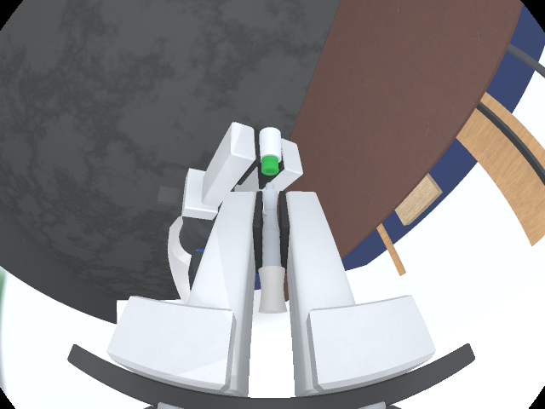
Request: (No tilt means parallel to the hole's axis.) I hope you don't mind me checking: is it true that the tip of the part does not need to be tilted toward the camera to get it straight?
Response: No
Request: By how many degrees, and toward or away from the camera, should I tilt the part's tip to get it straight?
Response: 18.2 degrees, toward the camera.
